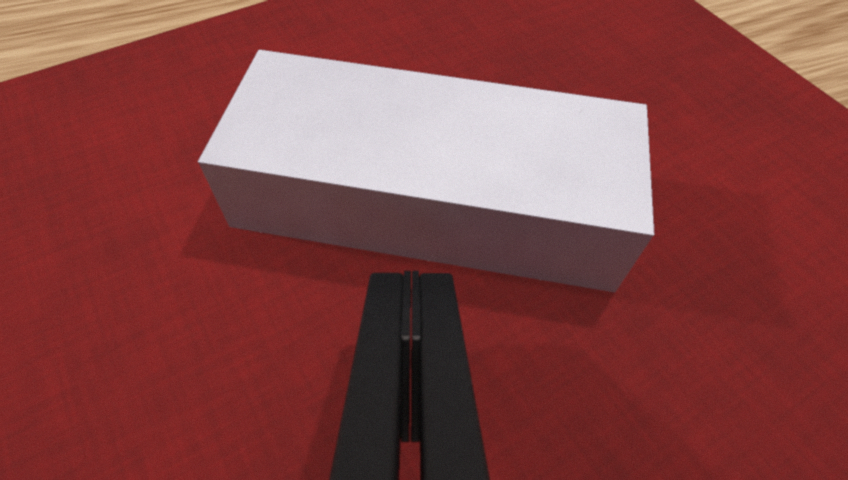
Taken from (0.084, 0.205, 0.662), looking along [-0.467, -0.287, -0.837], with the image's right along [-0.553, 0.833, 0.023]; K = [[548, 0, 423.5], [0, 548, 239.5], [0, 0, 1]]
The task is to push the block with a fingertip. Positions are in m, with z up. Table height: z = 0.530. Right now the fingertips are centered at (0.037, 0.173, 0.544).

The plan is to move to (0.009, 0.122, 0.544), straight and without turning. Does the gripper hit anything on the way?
Yes.

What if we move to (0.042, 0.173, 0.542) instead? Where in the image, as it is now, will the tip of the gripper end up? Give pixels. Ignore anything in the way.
(399, 332)
